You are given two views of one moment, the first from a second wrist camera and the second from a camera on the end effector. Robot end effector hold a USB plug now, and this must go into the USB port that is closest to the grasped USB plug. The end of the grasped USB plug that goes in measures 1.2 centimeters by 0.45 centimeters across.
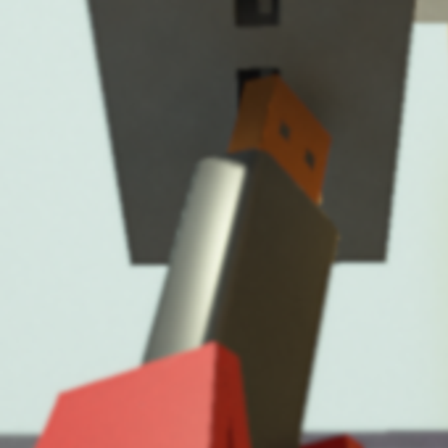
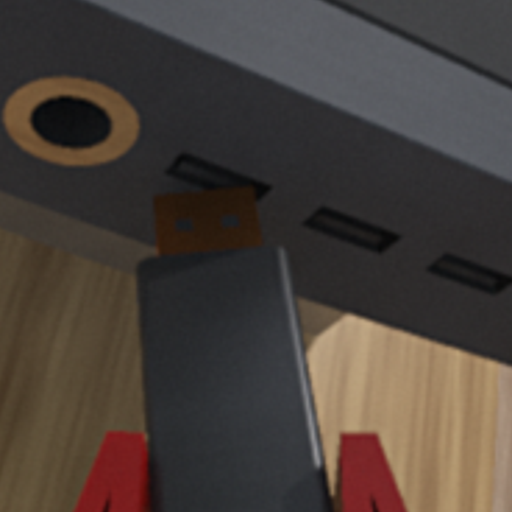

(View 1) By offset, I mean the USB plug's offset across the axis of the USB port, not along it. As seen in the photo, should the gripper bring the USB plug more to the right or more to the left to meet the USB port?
It should bring it more to the left.
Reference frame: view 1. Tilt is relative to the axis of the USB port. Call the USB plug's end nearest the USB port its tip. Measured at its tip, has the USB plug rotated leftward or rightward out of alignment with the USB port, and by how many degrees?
Rightward, 12°
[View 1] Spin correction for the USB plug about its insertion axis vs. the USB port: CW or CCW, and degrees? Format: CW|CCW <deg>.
CW 32
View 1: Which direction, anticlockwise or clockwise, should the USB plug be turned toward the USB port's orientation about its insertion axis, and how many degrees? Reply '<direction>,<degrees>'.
clockwise,32
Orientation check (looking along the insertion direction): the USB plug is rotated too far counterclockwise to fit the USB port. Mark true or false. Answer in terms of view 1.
True
